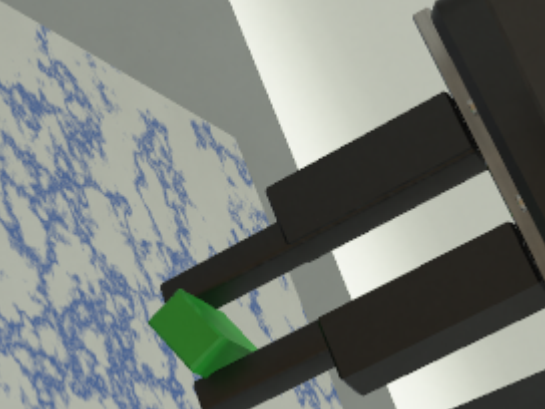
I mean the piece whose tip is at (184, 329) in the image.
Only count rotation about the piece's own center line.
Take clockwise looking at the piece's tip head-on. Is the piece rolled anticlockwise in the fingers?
Yes
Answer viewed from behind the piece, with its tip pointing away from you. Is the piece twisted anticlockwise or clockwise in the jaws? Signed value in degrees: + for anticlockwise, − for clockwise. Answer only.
-19
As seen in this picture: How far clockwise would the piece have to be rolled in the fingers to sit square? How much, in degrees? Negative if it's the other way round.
+19
